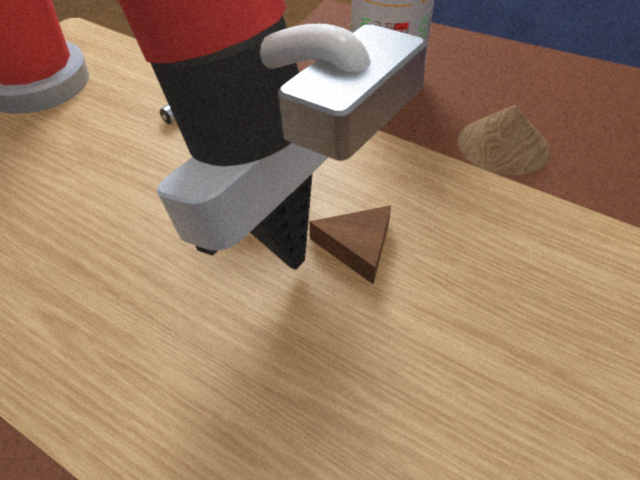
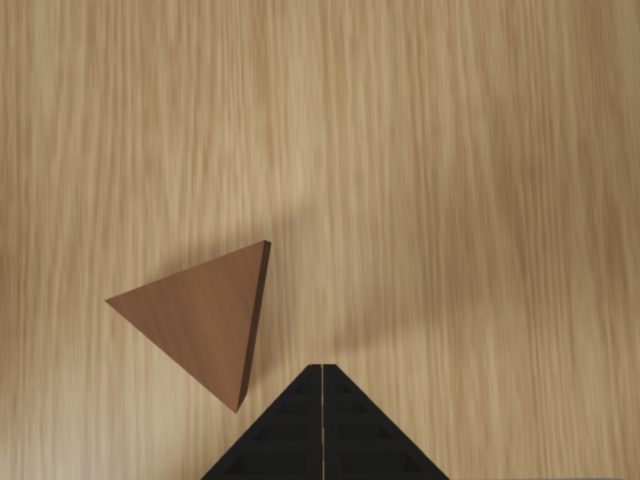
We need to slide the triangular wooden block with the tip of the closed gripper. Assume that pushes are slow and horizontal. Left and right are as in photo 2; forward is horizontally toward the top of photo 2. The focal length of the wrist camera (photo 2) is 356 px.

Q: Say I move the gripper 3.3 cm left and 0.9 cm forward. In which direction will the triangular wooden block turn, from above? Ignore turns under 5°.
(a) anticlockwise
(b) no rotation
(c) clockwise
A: c

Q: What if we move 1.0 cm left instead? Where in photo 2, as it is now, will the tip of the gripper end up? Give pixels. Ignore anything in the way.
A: (293, 369)
